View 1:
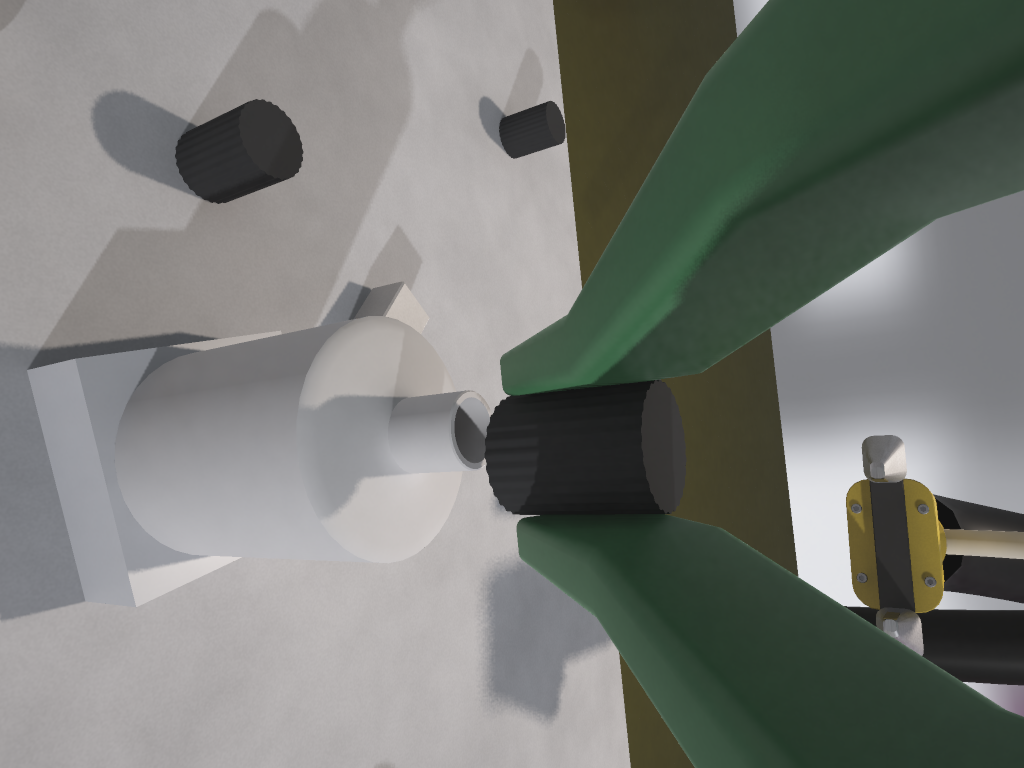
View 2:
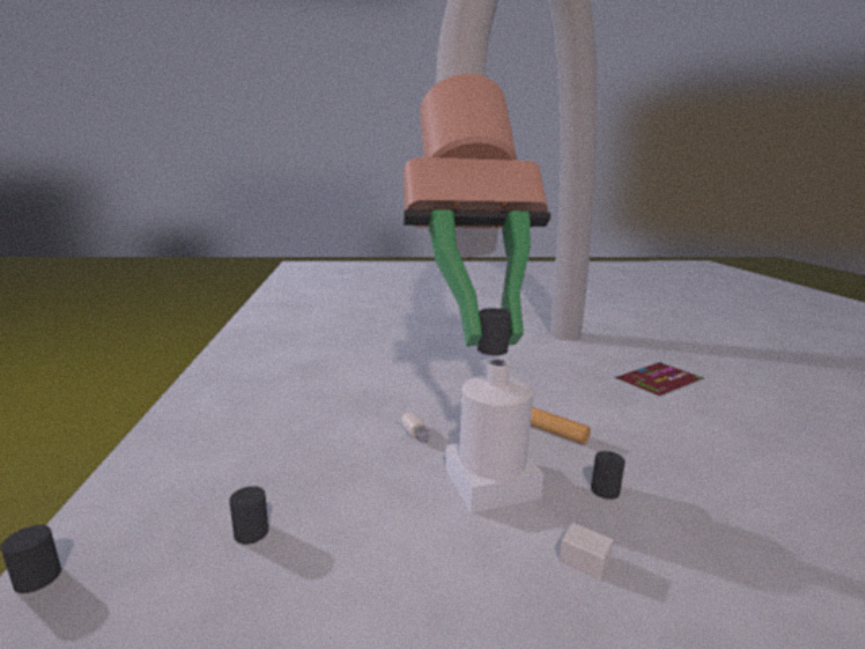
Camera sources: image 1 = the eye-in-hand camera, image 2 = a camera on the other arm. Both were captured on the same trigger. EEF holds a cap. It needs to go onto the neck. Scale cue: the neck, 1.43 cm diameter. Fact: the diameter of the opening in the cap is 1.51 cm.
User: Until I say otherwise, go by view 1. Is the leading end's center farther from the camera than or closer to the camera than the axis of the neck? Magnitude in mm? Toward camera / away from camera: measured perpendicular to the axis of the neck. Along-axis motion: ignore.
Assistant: 0.3 mm closer

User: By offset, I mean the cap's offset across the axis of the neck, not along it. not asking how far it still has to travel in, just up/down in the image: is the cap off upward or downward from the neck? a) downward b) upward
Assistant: a

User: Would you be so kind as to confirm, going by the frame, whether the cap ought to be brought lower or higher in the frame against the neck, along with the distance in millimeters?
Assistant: Higher, 4.8 mm

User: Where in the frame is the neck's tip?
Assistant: (474, 430)

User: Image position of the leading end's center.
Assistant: (517, 454)

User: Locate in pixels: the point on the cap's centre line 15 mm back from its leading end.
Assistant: (598, 449)

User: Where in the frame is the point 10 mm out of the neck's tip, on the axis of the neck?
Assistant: (522, 426)

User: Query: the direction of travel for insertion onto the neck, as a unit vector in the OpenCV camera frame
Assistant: [-0.85, 0.10, 0.51]

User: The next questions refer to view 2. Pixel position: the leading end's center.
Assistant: (492, 350)

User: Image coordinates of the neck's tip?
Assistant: (499, 363)

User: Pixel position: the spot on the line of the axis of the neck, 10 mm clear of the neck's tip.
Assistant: (500, 348)

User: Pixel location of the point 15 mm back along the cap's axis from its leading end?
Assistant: (494, 328)

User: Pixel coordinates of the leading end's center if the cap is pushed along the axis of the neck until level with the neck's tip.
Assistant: (491, 363)

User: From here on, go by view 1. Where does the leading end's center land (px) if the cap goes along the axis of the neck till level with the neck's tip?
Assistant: (474, 457)
